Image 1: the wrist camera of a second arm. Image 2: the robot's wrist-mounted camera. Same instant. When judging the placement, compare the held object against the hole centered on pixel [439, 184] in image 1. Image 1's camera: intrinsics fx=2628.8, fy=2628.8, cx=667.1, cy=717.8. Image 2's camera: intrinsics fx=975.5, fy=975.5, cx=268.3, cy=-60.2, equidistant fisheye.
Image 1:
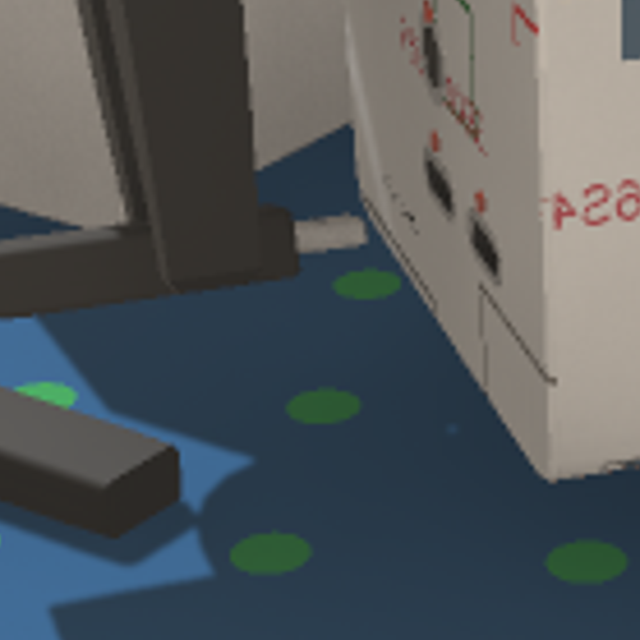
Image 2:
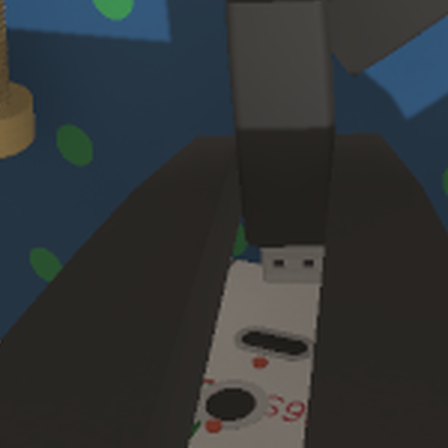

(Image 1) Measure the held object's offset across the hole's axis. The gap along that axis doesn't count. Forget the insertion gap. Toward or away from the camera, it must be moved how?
Toward the camera

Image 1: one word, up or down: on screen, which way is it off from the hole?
down

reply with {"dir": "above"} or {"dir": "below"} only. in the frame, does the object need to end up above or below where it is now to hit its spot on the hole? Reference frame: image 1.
{"dir": "above"}
